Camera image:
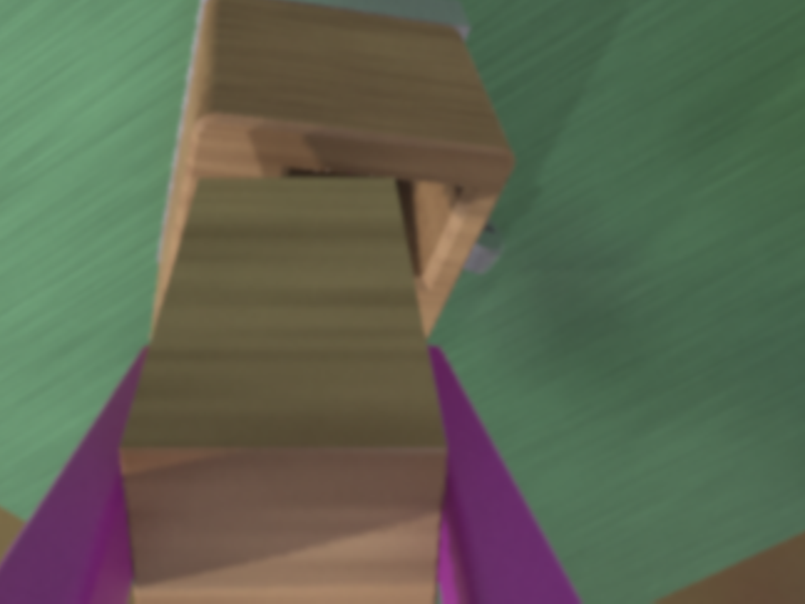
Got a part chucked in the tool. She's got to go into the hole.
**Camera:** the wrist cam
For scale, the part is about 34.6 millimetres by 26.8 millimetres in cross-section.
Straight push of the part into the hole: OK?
Not yet. Tilt the part's back end 3 degrees right and 15 degrees farther from the camera, pivoting on its tip. Roll it 12 degrees clockwise, as seen from its back end. Move the part 12.9 mm right and 17.3 mm farther from the camera. Then push it straight in.

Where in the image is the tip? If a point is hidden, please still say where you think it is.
(296, 240)

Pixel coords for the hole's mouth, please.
(362, 233)

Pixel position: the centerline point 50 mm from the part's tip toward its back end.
(286, 497)

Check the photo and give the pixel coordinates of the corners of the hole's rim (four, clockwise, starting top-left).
(290, 174), (466, 193), (424, 284), (262, 271)

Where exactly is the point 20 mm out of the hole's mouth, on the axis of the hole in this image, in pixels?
(375, 317)

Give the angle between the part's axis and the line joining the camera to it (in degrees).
35 degrees

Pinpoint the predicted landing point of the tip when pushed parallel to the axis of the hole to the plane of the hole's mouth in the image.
(292, 183)

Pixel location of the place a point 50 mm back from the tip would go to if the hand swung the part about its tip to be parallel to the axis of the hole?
(319, 560)
